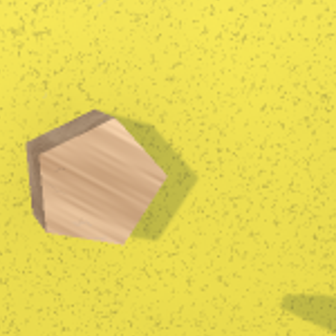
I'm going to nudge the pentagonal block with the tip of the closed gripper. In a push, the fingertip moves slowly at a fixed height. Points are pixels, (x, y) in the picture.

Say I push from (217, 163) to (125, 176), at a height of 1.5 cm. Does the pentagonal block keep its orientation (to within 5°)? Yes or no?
Yes
